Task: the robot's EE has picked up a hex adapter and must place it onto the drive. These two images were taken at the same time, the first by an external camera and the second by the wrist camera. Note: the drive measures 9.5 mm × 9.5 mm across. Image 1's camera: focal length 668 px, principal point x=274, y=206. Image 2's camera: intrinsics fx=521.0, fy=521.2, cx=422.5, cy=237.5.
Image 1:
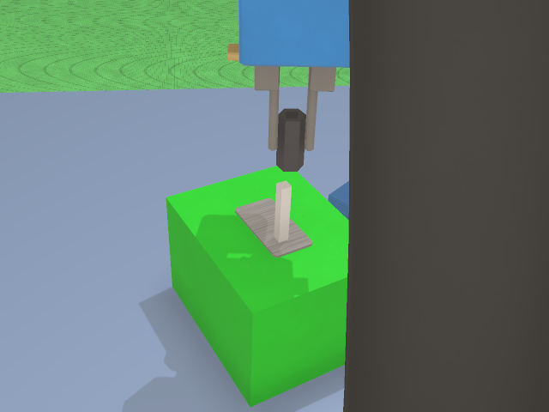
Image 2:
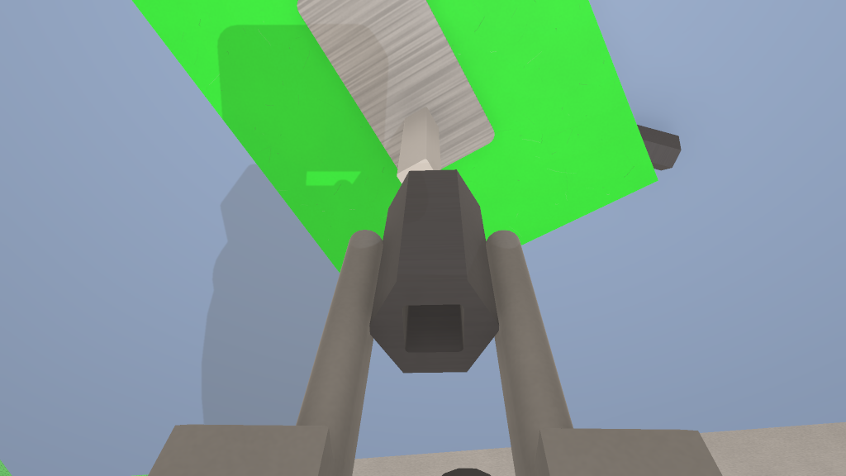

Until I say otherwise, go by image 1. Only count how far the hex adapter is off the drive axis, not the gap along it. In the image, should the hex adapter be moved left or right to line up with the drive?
Left
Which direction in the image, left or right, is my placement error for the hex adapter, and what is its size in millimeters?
Right, 4 mm
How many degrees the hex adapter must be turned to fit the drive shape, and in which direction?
28° counterclockwise
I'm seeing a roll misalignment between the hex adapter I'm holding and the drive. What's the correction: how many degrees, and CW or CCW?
28° CCW
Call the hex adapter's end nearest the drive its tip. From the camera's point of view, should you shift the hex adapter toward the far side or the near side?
The near side
